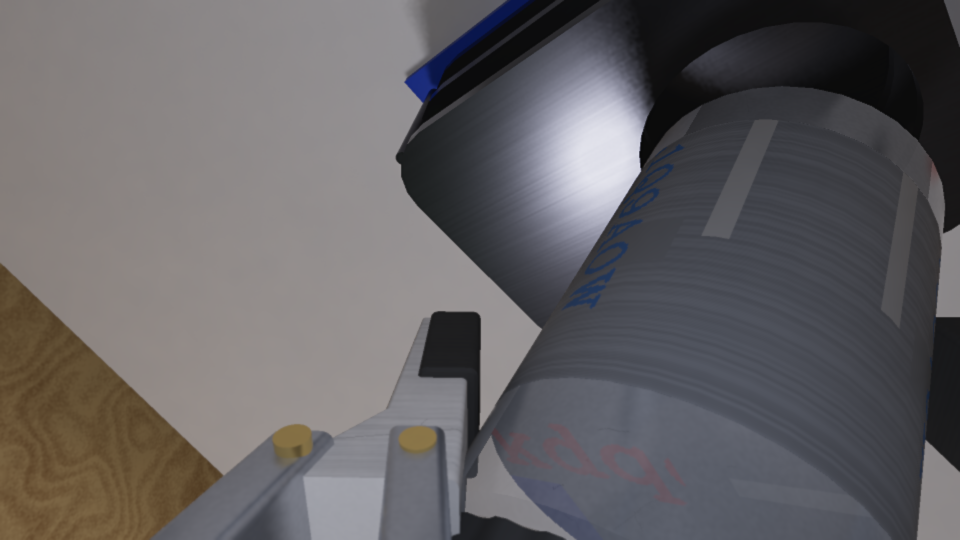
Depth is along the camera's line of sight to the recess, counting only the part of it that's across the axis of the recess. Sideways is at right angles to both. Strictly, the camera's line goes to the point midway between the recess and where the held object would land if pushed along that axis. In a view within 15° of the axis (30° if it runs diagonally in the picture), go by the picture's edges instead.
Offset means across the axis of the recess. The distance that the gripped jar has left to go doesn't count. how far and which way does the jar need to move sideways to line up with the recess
1.5 mm right

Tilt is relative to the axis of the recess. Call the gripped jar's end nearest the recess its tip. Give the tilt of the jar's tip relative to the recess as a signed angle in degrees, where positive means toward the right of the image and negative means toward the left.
+17.5°

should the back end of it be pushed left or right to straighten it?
right

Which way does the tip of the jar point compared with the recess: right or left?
Right
